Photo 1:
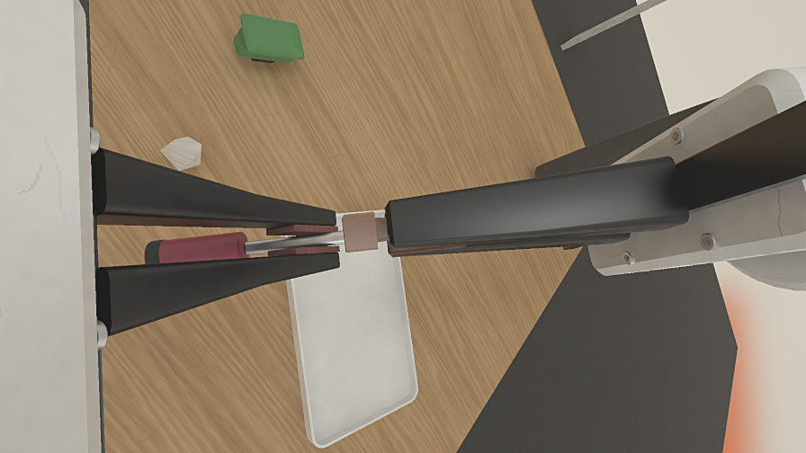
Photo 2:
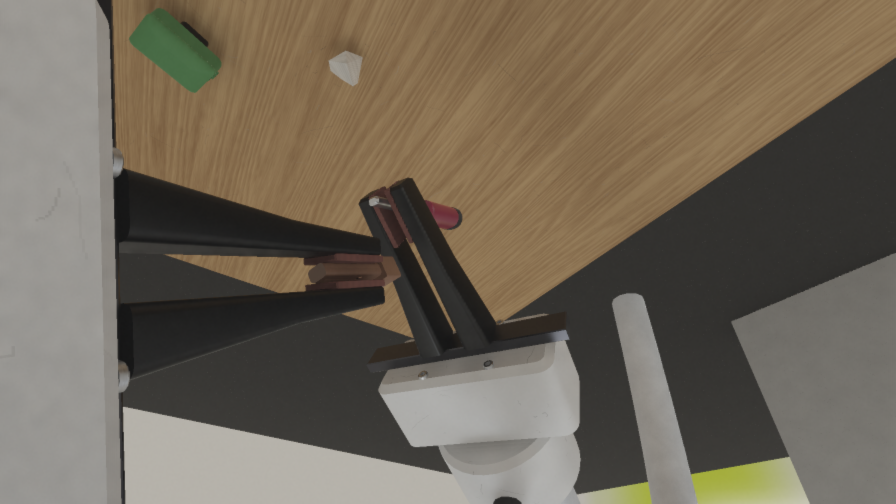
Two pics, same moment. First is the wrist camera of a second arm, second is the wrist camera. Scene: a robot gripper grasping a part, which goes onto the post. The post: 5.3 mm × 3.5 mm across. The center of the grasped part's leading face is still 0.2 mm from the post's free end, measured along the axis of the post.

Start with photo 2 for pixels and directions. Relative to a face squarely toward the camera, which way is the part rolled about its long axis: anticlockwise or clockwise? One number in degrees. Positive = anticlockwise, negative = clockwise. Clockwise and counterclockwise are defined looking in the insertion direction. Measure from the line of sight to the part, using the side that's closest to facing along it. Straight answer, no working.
27.4

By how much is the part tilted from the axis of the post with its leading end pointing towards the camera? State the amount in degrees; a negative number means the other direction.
-0.5

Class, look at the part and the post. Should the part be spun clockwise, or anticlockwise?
clockwise

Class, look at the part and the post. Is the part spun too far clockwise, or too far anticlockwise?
anticlockwise

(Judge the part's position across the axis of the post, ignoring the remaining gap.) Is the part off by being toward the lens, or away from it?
Toward the lens, 11.1 mm.

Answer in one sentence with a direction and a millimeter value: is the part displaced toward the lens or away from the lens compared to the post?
It is displaced 11.1 mm toward the lens.

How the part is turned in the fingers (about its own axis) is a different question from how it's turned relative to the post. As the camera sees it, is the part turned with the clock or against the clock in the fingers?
against

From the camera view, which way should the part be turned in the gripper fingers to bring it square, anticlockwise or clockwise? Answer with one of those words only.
clockwise

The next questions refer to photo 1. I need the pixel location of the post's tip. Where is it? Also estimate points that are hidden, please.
(350, 236)

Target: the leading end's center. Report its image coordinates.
(344, 233)

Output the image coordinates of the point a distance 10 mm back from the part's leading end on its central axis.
(376, 229)

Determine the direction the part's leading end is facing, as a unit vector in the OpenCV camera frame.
[-0.99, 0.10, -0.08]

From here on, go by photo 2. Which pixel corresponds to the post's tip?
(372, 200)

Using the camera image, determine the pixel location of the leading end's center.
(387, 272)

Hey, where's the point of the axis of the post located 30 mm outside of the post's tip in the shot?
(318, 188)

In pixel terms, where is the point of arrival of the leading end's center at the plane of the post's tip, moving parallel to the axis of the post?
(387, 272)

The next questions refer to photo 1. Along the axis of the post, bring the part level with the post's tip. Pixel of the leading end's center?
(343, 233)

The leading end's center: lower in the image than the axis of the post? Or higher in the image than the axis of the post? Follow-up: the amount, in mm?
1.3 mm higher

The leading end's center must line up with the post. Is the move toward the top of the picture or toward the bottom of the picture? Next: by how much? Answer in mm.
1.3 mm down

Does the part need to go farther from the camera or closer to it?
Farther from the camera, by 29.7 mm.

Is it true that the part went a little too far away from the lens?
No
